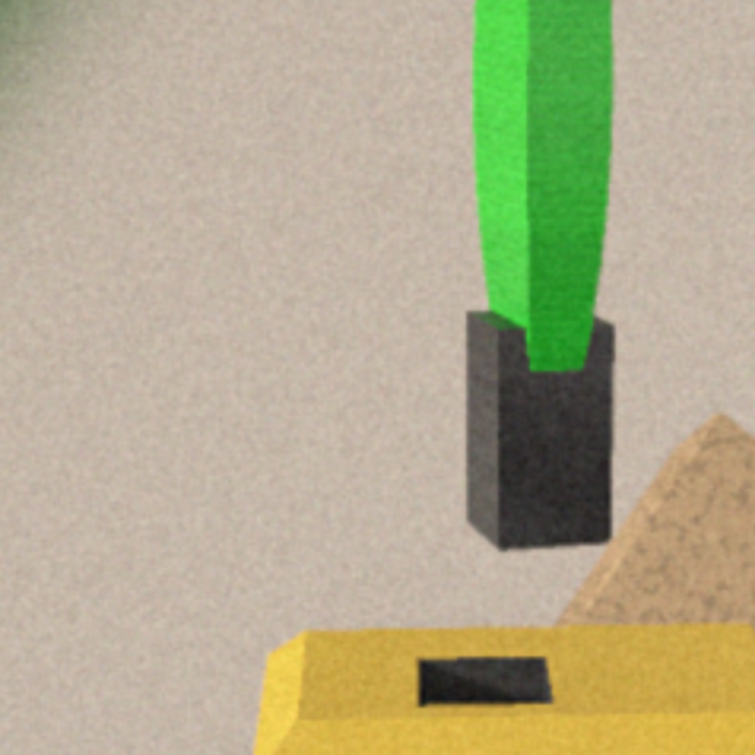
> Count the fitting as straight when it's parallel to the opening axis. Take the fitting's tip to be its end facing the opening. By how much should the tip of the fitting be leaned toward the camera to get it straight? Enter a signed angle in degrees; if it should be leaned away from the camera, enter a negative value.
-4°

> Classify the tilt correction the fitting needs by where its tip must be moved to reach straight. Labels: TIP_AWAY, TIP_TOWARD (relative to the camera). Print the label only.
TIP_AWAY

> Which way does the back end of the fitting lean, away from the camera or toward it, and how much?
Away from the camera, 4 degrees.

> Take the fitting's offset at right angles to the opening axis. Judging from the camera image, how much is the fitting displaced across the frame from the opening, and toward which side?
2.9 mm toward the right
